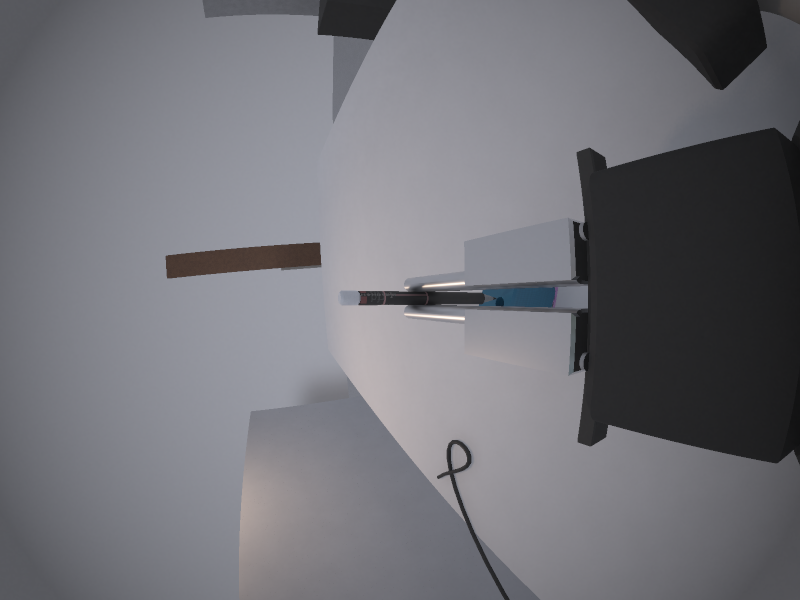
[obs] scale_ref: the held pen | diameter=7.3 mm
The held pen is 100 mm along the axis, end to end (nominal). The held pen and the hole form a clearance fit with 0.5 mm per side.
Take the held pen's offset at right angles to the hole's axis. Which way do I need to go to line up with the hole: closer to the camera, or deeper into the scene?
Closer to the camera.
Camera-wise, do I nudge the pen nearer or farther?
nearer
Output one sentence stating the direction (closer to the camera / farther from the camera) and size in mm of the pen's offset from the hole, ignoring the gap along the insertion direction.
The pen is 1.5 mm farther from the camera.
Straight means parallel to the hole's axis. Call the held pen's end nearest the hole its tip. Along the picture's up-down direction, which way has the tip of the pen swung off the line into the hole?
Upward
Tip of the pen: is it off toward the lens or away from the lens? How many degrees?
Away from the lens, 3°
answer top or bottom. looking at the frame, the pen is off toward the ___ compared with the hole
top
